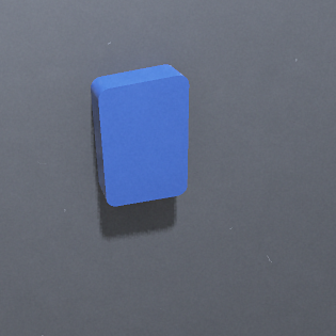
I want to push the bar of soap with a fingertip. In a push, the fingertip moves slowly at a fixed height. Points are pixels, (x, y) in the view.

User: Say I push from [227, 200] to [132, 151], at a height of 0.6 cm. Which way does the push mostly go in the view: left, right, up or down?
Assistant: left

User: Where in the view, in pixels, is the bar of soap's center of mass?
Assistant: [139, 138]

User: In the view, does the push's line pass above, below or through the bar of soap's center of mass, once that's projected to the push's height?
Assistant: Below it

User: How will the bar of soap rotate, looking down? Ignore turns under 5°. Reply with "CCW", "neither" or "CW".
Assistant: CW
